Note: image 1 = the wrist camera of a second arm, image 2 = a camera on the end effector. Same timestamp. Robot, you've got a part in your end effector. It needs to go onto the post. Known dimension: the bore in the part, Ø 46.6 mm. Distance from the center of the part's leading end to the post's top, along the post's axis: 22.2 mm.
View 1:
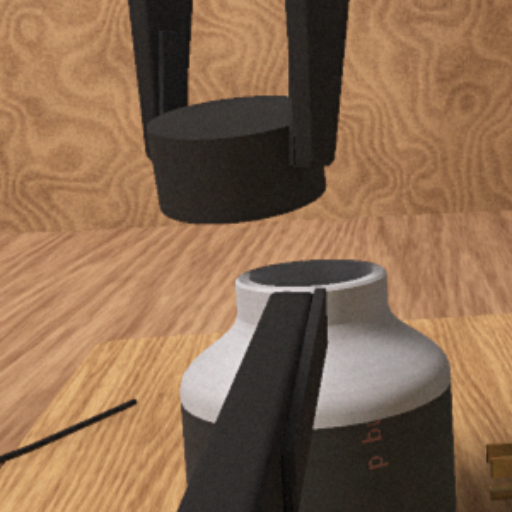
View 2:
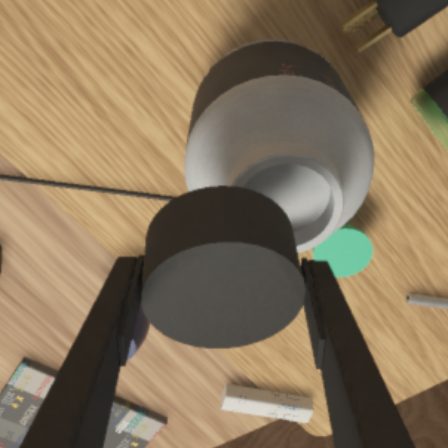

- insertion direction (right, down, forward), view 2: [0.00, -0.51, 0.86]
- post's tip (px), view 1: (311, 273)
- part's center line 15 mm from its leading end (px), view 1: (237, 149)
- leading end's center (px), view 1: (244, 196)
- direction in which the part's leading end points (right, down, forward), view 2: [-0.07, -0.65, 0.75]
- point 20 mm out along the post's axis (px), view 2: (290, 237)
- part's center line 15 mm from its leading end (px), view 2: (222, 275)
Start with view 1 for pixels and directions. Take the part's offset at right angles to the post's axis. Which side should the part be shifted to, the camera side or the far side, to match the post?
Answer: The camera side, 15.5 mm.
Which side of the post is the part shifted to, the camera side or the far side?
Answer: The far side, 15.5 mm.
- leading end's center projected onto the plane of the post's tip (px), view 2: (220, 208)
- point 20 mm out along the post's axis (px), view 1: (307, 206)
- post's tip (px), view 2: (285, 207)
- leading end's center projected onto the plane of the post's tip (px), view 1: (248, 267)
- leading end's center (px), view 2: (220, 242)
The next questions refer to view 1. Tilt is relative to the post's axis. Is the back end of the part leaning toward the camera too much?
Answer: Yes
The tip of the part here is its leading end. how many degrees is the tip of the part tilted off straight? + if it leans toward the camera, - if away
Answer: -10.0°
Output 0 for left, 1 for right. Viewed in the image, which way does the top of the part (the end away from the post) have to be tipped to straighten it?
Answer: 1
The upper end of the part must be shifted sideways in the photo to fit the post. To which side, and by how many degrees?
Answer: Right, 3.8°
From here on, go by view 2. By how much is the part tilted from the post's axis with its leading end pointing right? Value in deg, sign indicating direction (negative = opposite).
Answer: -2.8
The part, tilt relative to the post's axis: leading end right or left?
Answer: left
